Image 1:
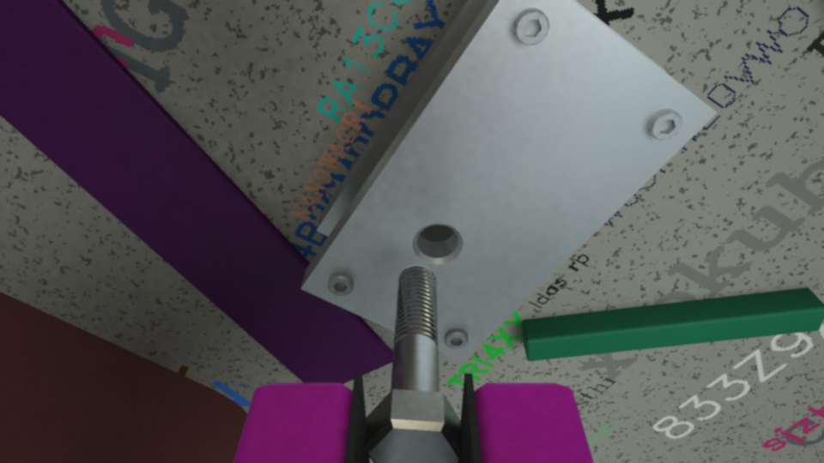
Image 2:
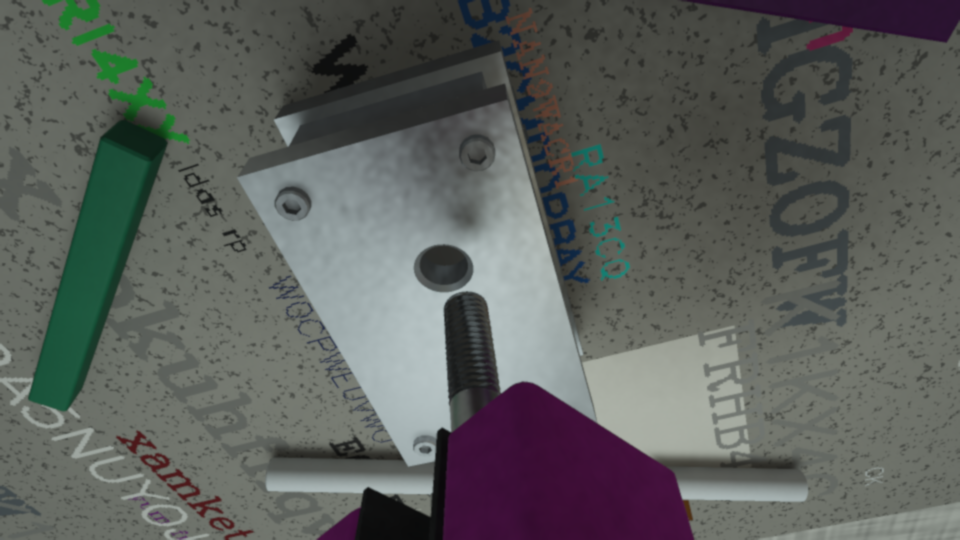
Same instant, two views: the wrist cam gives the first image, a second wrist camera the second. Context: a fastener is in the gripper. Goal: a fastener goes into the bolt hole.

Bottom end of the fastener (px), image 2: (465, 307)
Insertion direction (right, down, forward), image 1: [0.00, -0.56, 0.83]
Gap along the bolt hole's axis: 11.1 mm
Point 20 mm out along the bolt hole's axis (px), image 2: (438, 367)

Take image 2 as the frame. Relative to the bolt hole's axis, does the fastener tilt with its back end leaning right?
Yes

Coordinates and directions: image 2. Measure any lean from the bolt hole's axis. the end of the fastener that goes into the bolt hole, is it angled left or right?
left
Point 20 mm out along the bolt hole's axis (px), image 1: (442, 326)
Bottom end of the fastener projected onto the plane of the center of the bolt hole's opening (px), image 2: (465, 257)

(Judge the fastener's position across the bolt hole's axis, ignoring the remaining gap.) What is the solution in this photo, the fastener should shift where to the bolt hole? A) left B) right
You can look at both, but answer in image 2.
A

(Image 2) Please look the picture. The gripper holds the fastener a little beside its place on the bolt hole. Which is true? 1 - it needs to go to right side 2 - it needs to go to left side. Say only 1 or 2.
2
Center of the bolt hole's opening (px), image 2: (443, 269)
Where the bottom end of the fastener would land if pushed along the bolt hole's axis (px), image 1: (416, 238)
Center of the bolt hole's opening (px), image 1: (437, 244)
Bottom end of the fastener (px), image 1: (417, 280)
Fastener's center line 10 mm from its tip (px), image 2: (471, 364)

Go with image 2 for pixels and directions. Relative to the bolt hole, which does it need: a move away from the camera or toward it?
away

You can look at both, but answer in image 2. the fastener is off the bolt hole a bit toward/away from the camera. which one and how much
toward, 2.1 mm

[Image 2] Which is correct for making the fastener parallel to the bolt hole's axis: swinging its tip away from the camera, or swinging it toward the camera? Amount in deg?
Away, 2 deg
